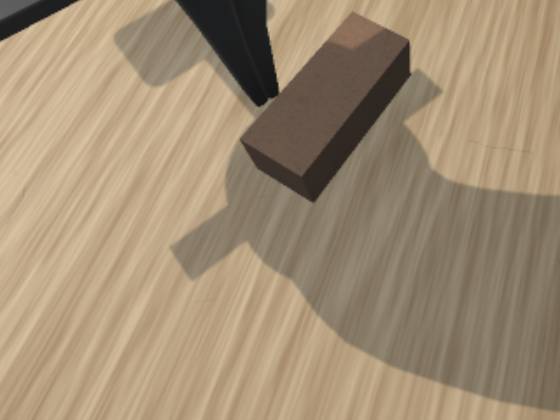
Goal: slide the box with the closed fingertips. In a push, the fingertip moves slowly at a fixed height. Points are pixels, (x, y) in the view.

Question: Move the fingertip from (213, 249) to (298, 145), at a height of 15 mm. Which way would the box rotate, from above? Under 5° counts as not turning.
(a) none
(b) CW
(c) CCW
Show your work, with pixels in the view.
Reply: In the view, it goes mostly up.
The center of mass is at (333, 103).
The push's line passes through the center of mass.
Pushing up, through the center of mass, slides it with almost no turn.
Answer: a
